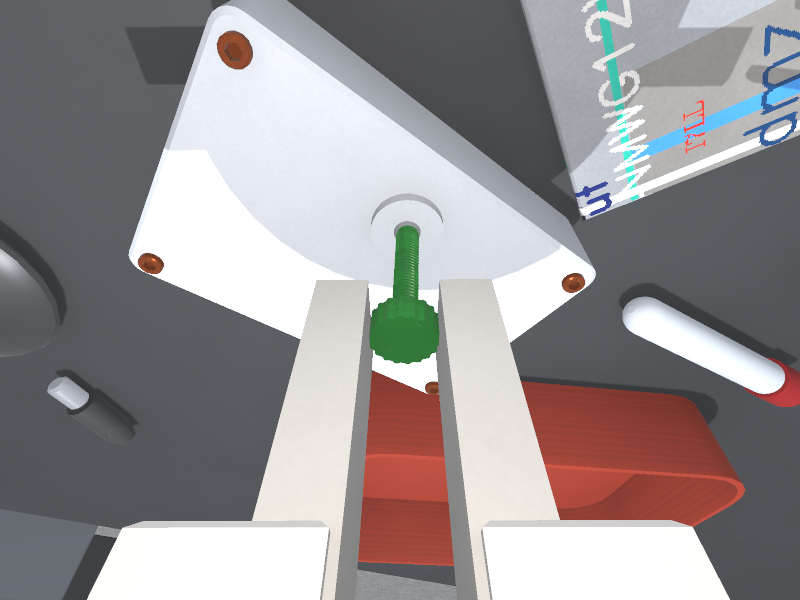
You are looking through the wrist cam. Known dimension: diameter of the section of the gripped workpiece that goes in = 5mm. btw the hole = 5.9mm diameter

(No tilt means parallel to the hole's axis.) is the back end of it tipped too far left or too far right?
left

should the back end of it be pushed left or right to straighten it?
right
